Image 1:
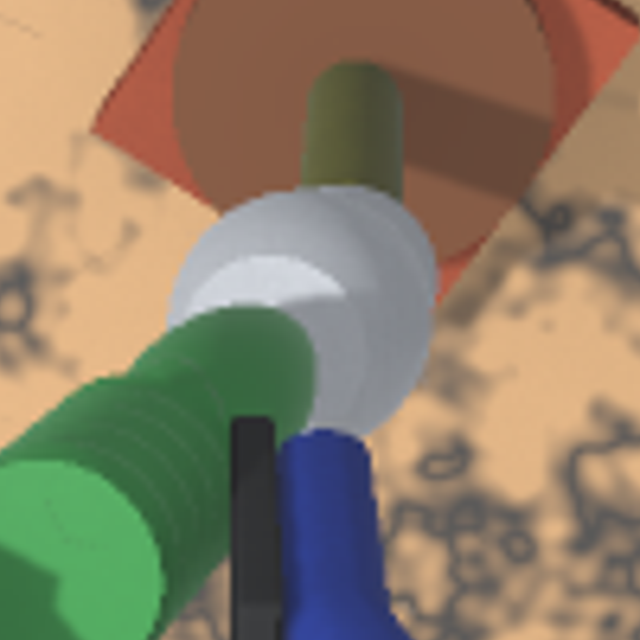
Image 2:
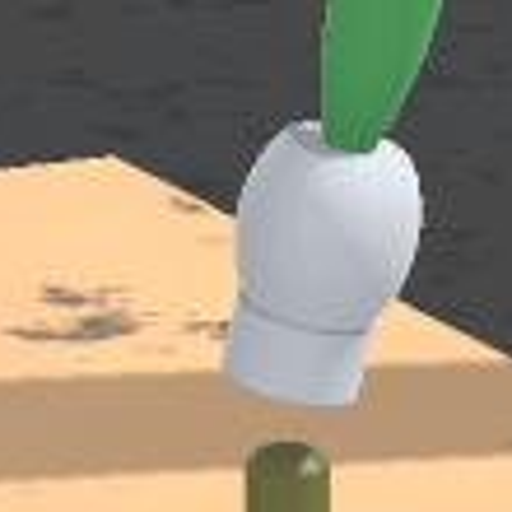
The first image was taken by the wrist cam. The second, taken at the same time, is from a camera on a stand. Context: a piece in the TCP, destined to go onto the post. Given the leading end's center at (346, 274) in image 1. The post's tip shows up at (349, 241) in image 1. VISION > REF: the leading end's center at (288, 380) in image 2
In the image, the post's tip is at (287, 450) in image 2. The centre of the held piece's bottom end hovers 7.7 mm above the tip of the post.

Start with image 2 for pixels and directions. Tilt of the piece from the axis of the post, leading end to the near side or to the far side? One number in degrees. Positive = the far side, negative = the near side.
+3
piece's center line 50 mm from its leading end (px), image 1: (188, 433)
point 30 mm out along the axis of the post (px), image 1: (343, 387)
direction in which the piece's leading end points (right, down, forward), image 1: [0.30, -0.12, 0.95]
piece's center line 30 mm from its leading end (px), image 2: (355, 114)
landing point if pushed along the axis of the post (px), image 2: (288, 450)
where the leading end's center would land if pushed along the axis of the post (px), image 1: (347, 241)
